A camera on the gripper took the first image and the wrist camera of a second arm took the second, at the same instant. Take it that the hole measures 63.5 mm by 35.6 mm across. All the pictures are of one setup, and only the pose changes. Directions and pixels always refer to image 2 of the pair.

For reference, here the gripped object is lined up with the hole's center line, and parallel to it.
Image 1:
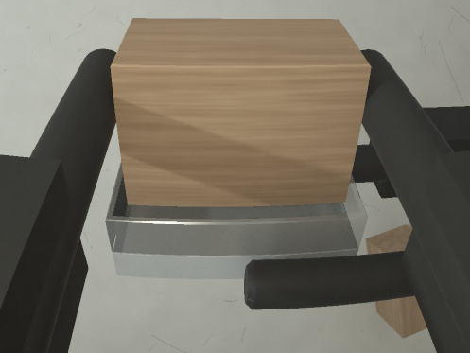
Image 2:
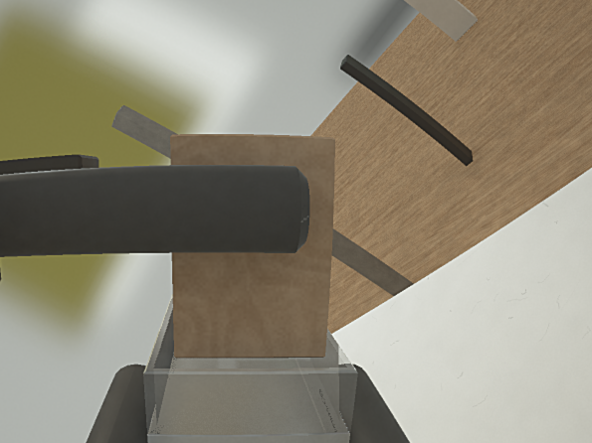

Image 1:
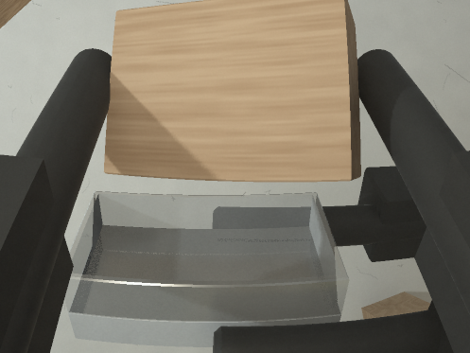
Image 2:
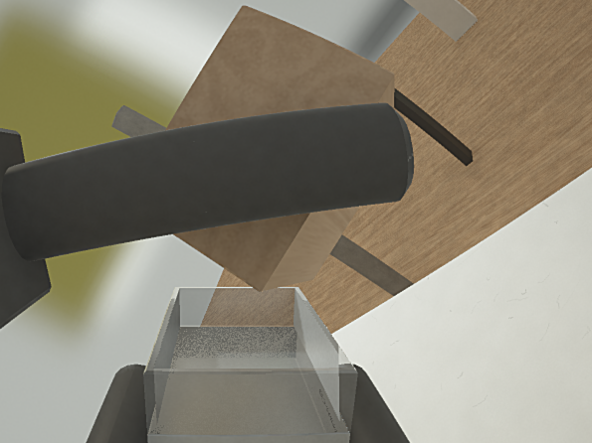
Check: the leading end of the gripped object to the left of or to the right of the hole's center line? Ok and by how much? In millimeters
Left, 1.1 mm

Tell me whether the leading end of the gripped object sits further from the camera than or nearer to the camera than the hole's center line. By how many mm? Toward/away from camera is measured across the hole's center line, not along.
Nearer, 8.1 mm

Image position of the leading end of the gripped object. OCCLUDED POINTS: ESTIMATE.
(239, 249)

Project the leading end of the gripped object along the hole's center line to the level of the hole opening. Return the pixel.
(238, 328)

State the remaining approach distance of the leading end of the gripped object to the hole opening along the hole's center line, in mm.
18.0 mm

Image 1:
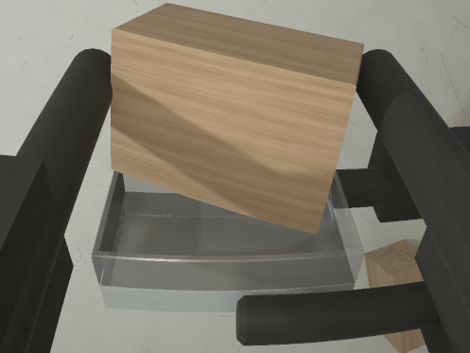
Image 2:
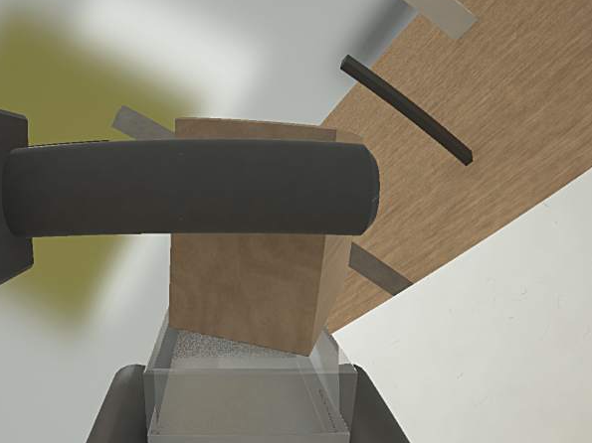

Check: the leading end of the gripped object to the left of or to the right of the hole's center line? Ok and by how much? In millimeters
Right, 7.6 mm

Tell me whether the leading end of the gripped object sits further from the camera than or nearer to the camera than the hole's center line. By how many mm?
Further, 0.8 mm

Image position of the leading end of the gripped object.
(274, 298)

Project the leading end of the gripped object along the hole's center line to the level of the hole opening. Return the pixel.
(273, 317)

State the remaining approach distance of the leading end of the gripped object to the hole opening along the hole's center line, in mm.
4.9 mm
